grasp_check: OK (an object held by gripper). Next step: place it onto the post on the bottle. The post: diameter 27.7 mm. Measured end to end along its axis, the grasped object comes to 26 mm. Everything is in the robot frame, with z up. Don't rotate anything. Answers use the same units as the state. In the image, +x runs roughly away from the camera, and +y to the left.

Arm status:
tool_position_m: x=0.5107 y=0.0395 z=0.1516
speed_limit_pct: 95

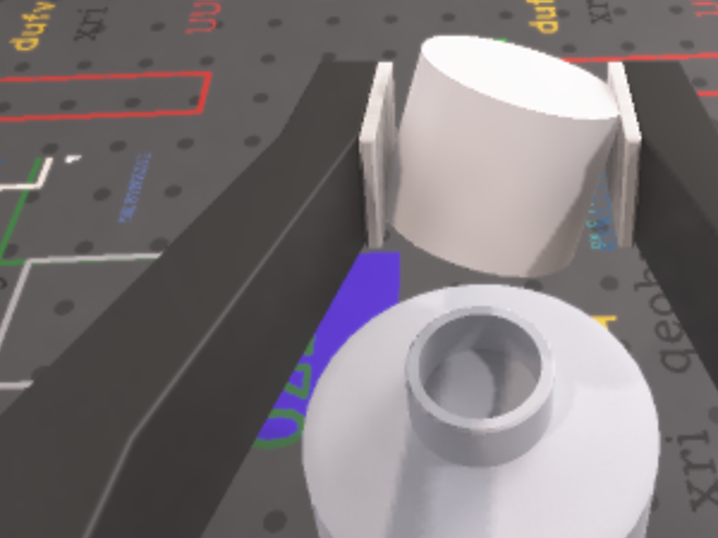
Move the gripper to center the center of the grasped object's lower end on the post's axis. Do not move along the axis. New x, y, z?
x=0.5105 y=0.0396 z=0.1516
